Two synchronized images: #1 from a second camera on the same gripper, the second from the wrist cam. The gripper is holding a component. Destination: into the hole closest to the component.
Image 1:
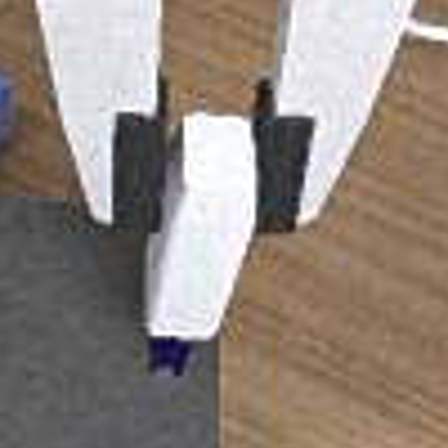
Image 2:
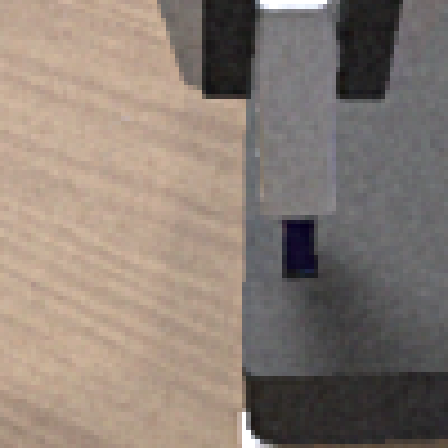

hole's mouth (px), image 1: (166, 338)
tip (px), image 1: (169, 334)
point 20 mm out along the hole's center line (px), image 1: (184, 269)
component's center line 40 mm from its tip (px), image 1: (210, 183)
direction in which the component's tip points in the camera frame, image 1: [-0.10, 0.55, 0.83]
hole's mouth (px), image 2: (299, 247)
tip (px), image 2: (297, 243)
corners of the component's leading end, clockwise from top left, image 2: (280, 216), (309, 214), (315, 271), (284, 273)
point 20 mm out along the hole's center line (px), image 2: (297, 148)
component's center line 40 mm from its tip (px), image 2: (293, 23)
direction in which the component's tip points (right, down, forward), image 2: [0.06, 0.79, 0.62]
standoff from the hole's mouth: 1.1 mm
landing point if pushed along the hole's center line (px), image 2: (297, 248)
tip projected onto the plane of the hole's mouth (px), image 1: (168, 338)
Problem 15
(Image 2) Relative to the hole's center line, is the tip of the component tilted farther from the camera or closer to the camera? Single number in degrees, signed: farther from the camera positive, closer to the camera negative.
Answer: -1
